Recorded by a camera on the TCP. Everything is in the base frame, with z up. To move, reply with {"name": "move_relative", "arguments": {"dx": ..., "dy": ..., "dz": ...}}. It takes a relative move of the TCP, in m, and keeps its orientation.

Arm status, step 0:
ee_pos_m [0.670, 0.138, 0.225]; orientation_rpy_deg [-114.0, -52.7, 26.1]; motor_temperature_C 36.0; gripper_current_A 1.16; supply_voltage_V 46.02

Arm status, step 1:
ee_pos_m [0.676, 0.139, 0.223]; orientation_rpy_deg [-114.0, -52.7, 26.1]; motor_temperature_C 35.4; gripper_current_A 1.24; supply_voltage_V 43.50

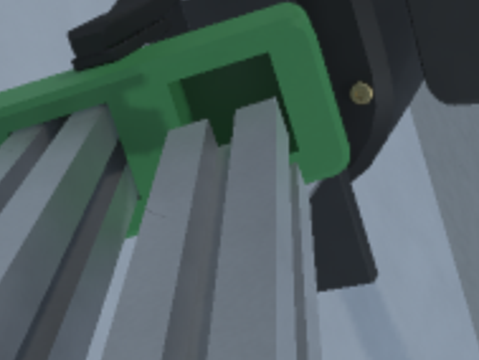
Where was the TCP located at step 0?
[0.670, 0.138, 0.225]
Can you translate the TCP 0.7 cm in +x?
{"name": "move_relative", "arguments": {"dx": 0.007, "dy": 0.000, "dz": 0.000}}
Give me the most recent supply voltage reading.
43.50 V
